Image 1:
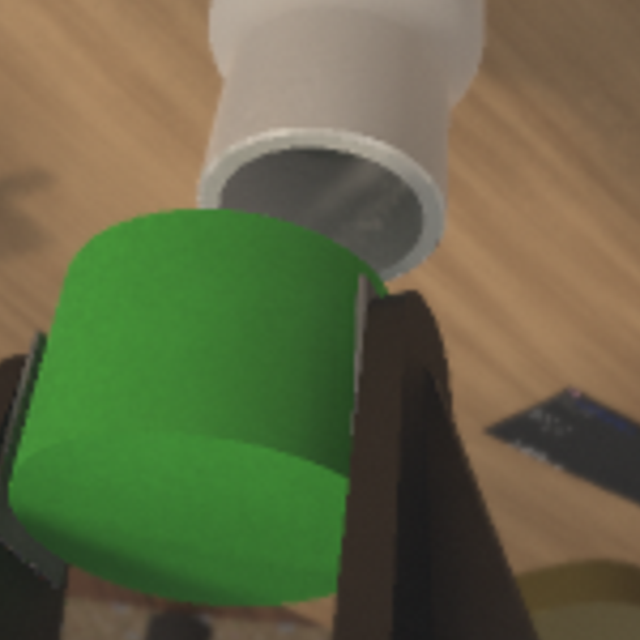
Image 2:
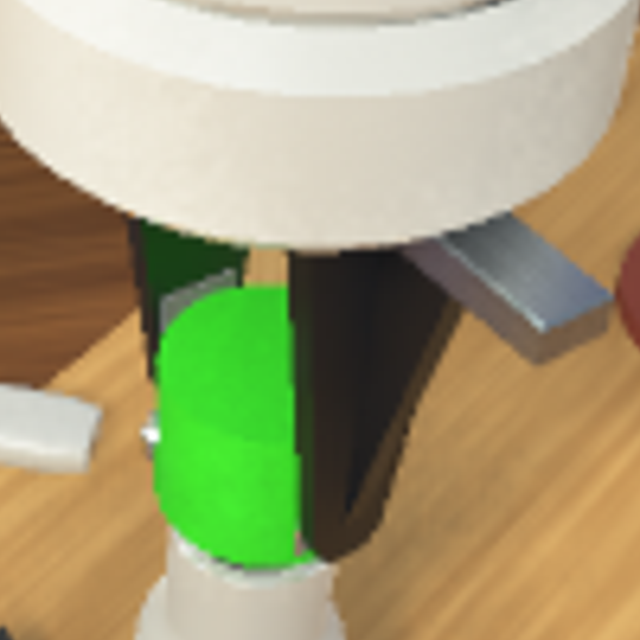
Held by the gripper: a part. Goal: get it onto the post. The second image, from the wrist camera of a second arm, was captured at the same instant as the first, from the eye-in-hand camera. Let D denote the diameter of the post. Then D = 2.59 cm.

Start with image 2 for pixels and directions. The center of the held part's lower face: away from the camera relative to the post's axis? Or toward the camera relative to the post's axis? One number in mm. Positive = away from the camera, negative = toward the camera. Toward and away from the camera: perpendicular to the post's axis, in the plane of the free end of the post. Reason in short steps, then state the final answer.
Image 2: leading end at (264, 485), post at (257, 518)
Image 1: leading end at (229, 315), post at (320, 217)
Let g be the gap along the axis, d the offset away from image 2's camera, and s the offset to the right in image 2
s ≈ 0.4 mm
In image 2 it looks 4.7 mm out along the axis: 0.65 g + 0.76 d = 4.7
In image 1 it looks -7.2 mm across the axis (right is positive): 0.97 d - 0.25 s = -7.2
Solving: g = 15.8 mm, d = -7.3 mm
Final answer: -7.3

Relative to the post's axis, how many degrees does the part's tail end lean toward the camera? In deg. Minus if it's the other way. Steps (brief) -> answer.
If it were straight, the part would be seen about 42° from end-on
It's seen about 44° from end-on
Its tail end leans 44 - 42 = 2° away from the camera, so its leading end points toward the camera
Final answer: -2

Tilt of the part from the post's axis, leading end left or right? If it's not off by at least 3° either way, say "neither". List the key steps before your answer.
Leading end at (264, 485)
20 mm back along its center line: (273, 382)
If it were straight, that would be at (278, 387)
The difference has a component of 5.1 px left
At about 7.47 px/mm, that's 5.1 / 7.47 = 0.7 mm
Its tail end leans asin(0.7 / 20) = 2° that way, so its leading end points right
Final answer: neither

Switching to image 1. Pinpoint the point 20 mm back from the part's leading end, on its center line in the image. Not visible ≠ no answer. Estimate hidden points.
(205, 491)

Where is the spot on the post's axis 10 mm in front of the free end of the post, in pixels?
(310, 290)

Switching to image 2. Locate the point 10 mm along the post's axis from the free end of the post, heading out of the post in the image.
(263, 473)

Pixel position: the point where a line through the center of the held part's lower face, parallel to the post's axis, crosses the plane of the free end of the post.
(254, 555)

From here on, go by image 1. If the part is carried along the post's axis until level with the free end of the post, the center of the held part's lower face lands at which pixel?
(252, 199)
